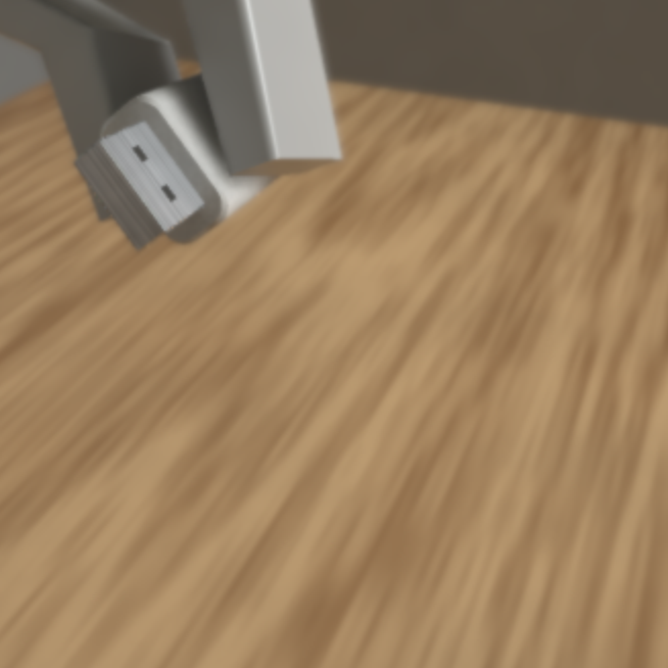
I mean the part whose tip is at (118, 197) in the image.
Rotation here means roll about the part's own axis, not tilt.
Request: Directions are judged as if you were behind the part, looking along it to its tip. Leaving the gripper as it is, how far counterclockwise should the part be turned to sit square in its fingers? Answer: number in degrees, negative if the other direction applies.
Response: +15.9
